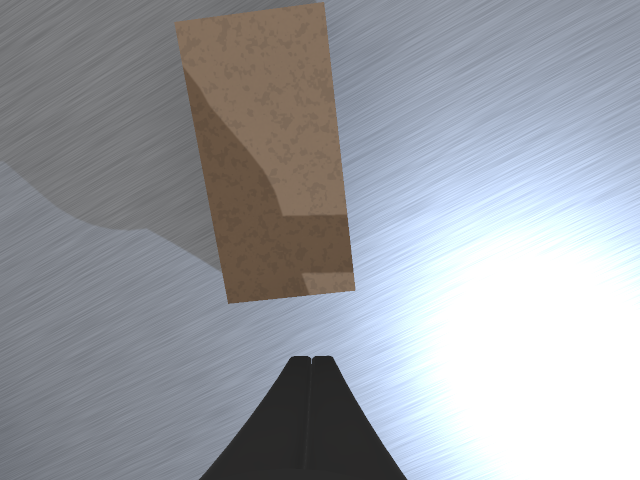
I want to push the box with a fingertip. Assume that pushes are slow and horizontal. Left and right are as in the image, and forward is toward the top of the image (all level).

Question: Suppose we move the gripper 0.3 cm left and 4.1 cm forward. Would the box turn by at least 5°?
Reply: No

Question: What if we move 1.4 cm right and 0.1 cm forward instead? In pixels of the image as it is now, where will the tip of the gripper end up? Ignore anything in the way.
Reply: (354, 363)

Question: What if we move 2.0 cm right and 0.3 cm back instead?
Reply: (372, 374)
